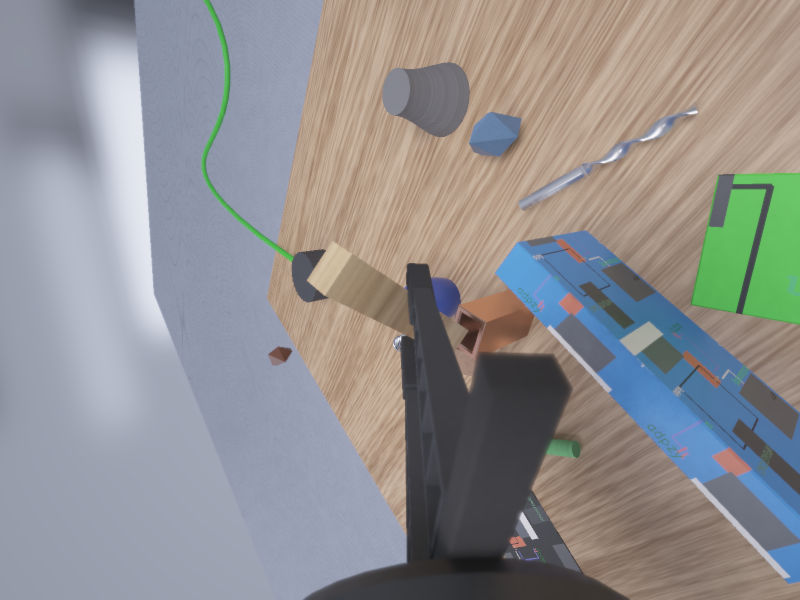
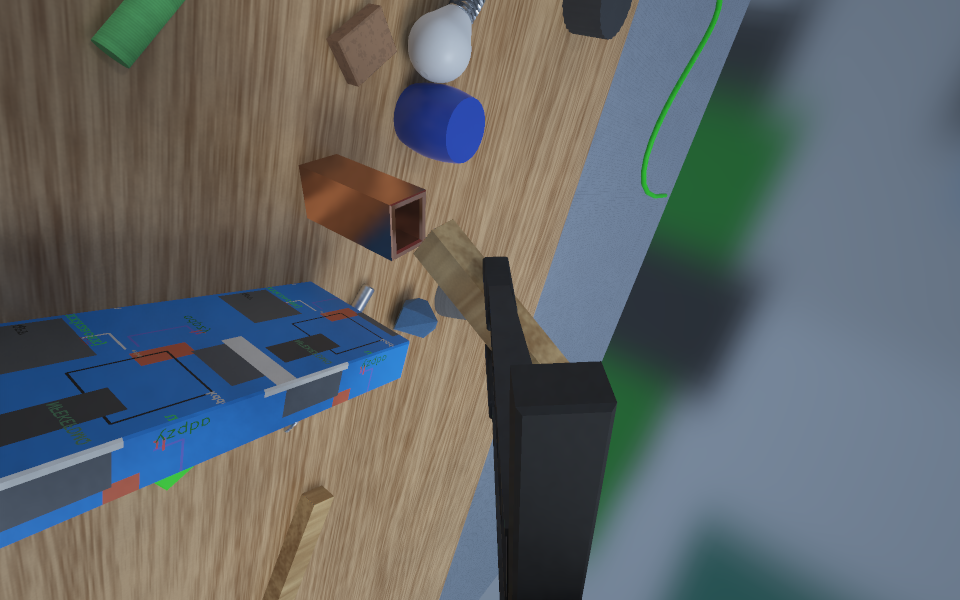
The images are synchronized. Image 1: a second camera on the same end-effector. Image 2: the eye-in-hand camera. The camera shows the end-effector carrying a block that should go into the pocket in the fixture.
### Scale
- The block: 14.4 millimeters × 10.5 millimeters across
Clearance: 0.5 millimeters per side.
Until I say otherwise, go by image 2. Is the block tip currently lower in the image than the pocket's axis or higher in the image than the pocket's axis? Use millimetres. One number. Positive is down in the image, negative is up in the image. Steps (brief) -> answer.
Tip at (432, 236), pocket at (409, 225)
Gap along the axis ≈ 10.3 mm
Pushed straight in, it lands at (409, 225)
Its miss has a component of 0.1 px up in the image
Scale that way ≈ 2.96 px/mm
Offset = 0.1 / 2.96 = 0.0 mm
Answer: 0.0
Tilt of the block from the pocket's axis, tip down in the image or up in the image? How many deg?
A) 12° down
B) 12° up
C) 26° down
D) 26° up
D
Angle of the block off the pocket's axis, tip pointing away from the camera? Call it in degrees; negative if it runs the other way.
-22
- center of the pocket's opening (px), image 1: (466, 332)
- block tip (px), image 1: (451, 338)
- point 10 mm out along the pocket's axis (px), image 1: (451, 337)
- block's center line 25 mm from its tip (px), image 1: (424, 322)
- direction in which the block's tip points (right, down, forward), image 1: [0.54, 0.33, 0.78]
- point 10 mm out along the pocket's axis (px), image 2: (431, 236)
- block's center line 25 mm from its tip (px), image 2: (480, 295)
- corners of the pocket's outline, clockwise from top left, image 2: (396, 210), (421, 199), (421, 239), (398, 251)
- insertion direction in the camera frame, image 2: [-0.80, -0.41, 0.44]
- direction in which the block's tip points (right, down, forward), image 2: [-0.63, -0.78, 0.03]
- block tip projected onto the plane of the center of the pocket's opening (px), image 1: (466, 332)
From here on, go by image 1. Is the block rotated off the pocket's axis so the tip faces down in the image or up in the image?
down
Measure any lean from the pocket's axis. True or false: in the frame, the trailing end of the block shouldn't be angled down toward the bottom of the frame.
False
